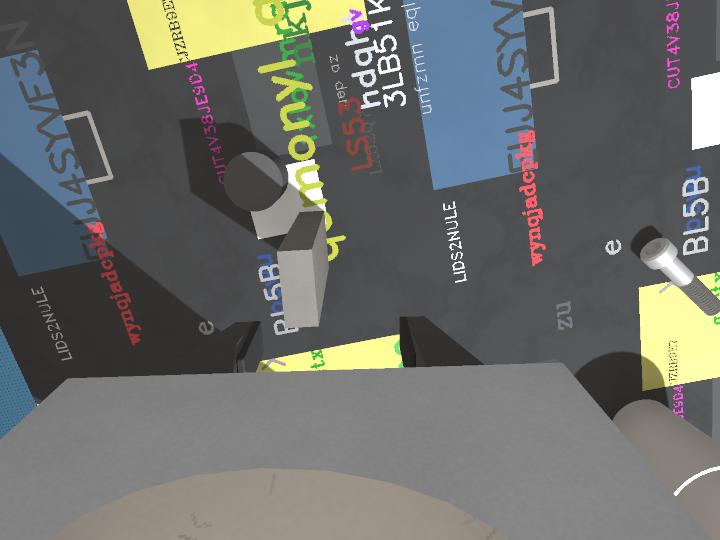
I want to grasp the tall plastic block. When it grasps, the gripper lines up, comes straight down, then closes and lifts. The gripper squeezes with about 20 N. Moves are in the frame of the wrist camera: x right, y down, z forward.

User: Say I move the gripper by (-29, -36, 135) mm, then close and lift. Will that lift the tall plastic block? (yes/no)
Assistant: yes

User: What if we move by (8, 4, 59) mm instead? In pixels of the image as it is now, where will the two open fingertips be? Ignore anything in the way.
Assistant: (306, 326) and (407, 323)

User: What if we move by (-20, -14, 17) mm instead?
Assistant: (217, 290) and (340, 286)

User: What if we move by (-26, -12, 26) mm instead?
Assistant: (207, 294) and (325, 290)

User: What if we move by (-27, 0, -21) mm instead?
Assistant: (153, 345) and (309, 340)

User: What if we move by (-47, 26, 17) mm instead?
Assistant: (141, 400) and (265, 396)

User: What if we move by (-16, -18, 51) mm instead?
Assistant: (248, 279) and (352, 275)

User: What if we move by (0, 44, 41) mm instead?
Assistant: (282, 429) and (391, 426)

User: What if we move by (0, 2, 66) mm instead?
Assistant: (291, 320) and (387, 317)
